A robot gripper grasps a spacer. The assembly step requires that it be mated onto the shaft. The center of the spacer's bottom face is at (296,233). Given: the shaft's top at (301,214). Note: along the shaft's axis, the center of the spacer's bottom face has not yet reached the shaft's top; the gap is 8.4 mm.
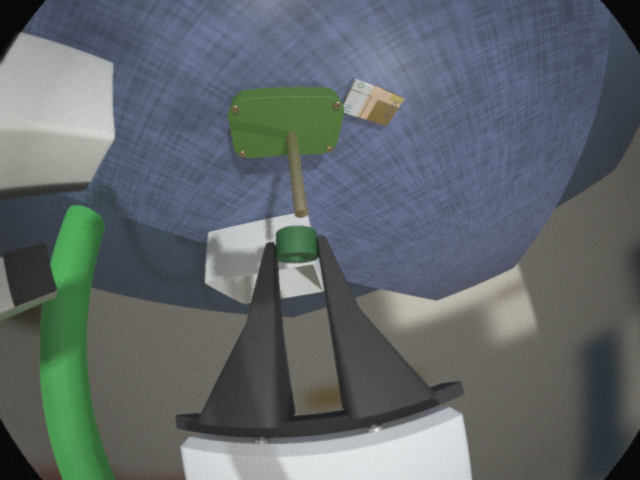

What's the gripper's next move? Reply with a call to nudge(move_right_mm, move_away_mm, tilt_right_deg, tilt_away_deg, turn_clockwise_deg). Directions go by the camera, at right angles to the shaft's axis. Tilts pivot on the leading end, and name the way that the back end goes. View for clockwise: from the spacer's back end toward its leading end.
nudge(3.7, -3.5, 5, -8, 0)
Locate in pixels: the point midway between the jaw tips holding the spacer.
(296,244)
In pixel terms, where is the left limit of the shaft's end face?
(294,214)
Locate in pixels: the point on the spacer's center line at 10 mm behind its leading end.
(296,253)
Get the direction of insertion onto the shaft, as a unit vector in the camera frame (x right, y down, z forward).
[-0.16, -0.88, 0.45]
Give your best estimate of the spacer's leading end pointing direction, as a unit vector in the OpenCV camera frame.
[-0.07, -0.94, 0.33]
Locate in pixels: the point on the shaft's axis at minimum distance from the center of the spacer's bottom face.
(303,228)
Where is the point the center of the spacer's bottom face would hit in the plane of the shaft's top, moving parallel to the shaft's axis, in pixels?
(294,218)
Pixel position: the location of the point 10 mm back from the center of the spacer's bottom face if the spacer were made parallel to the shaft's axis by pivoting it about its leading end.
(298,251)
